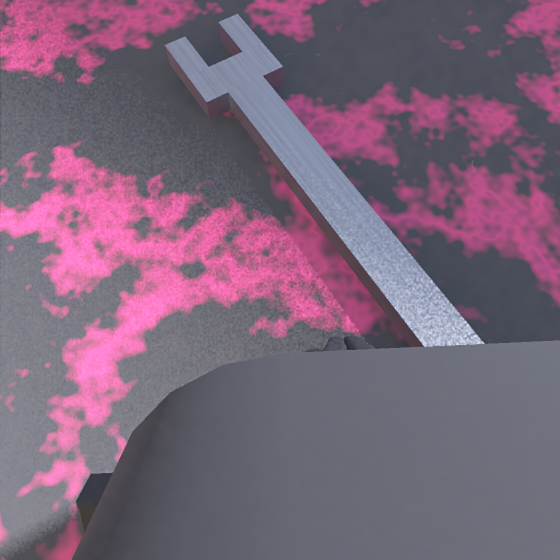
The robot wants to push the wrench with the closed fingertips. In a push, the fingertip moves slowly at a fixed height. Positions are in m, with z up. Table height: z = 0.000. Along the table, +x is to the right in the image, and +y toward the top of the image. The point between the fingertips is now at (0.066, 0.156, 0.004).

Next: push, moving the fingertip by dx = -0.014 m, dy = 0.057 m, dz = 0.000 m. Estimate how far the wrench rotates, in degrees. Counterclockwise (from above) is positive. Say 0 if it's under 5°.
0
